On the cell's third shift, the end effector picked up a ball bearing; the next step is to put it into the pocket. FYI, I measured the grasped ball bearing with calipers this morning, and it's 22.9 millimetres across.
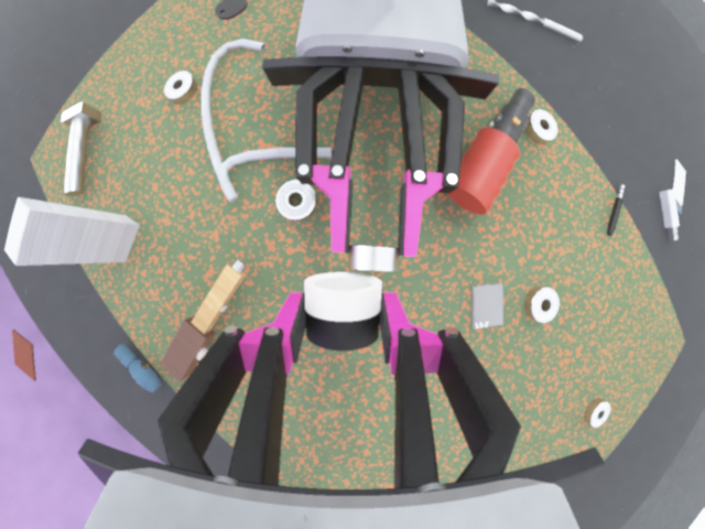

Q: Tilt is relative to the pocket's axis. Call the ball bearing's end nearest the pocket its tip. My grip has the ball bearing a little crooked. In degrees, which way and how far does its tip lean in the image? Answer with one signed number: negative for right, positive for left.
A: 1.8°

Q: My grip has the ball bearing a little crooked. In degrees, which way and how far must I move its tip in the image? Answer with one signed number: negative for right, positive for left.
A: -1.8°

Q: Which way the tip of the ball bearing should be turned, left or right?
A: It should be turned to the right.

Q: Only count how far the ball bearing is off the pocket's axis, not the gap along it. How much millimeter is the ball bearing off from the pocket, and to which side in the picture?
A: 12.7 mm to the right

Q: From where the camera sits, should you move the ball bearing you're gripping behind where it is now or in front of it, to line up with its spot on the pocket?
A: In front

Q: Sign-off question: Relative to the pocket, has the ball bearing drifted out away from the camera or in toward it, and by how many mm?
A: Out away from the camera, 14.8 mm

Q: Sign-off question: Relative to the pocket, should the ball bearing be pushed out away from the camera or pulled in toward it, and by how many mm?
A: In toward the camera, 14.8 mm

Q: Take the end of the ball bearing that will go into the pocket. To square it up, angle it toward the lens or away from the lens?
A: Away from the lens

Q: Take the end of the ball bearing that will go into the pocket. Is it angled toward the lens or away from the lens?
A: Toward the lens

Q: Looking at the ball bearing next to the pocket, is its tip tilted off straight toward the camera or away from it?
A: Its tip is tilted off toward the camera.
